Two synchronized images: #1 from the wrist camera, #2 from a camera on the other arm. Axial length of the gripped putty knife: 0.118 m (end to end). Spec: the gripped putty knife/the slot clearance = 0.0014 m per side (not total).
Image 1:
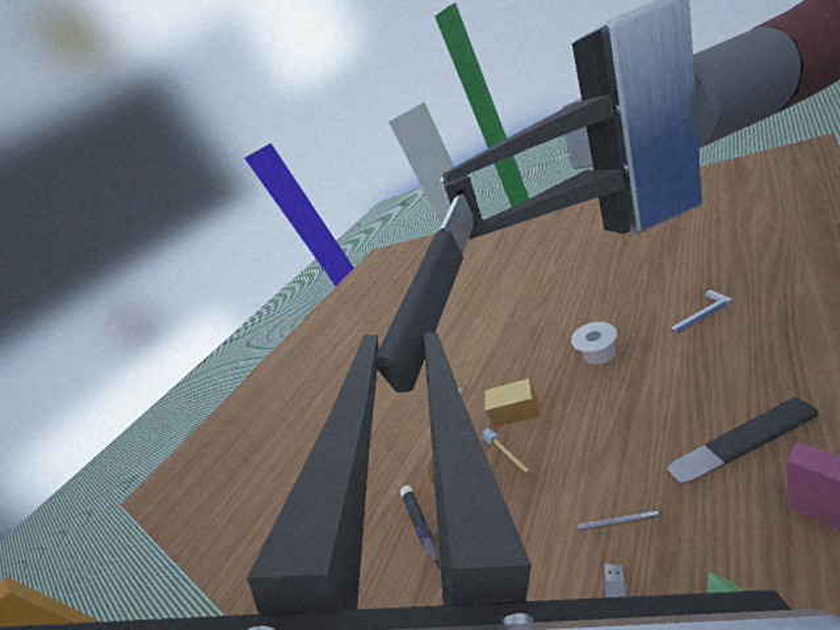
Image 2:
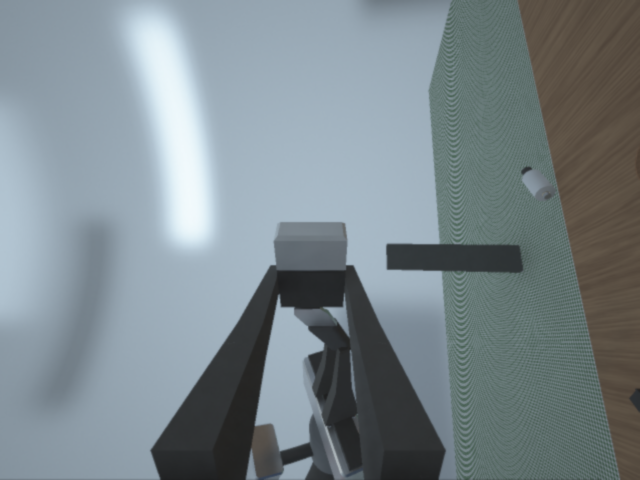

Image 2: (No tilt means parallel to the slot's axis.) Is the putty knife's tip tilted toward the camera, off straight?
Yes.
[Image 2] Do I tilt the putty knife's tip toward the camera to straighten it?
No.
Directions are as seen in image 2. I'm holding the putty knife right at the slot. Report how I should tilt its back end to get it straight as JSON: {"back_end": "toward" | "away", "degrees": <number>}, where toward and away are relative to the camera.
{"back_end": "toward", "degrees": 26}
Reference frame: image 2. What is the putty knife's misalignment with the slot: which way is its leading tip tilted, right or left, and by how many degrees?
Left, 14 degrees
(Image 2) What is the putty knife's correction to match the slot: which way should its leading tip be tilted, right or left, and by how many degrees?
Right, 14 degrees
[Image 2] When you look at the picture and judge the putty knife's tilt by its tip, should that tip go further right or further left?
The tip should go further right.
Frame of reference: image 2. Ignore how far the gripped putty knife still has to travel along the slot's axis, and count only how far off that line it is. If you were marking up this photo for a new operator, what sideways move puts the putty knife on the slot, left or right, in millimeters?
Right, 3 mm
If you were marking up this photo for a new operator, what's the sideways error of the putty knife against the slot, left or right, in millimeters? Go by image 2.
Left, 3 mm
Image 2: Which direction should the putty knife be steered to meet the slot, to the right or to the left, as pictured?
It should be steered to the right.
